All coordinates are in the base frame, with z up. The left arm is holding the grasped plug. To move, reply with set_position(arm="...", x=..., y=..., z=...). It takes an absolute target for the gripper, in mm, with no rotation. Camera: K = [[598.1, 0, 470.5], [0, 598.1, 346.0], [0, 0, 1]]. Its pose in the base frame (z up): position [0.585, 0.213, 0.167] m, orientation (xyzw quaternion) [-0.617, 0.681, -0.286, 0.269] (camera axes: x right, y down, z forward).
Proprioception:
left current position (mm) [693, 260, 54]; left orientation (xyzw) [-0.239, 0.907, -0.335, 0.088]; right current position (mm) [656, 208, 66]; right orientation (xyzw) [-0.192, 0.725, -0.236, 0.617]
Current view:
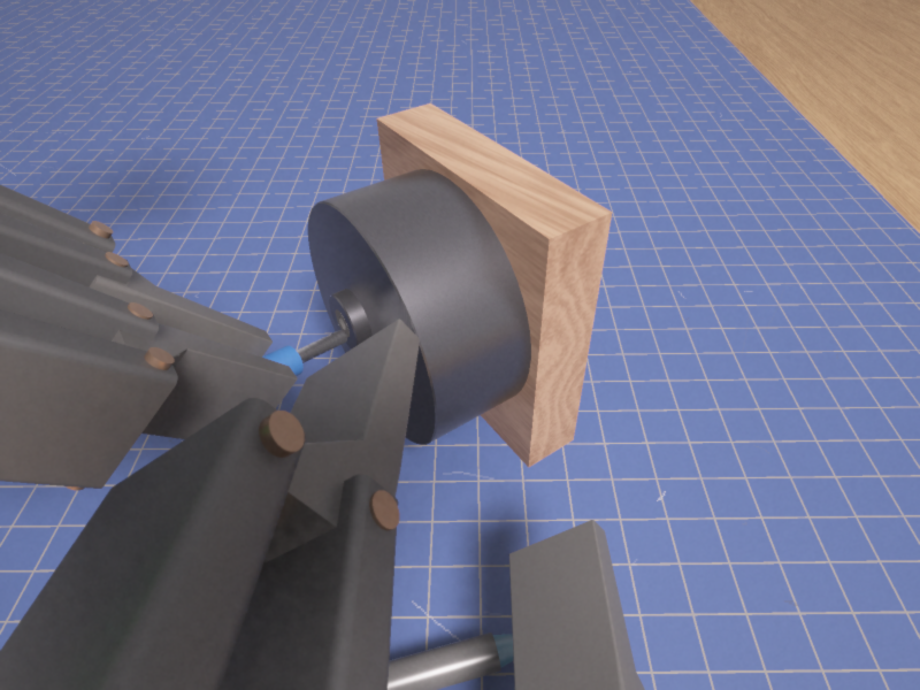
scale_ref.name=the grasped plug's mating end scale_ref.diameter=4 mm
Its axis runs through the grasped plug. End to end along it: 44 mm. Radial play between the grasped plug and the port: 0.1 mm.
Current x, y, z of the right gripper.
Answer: [656, 208, 66]
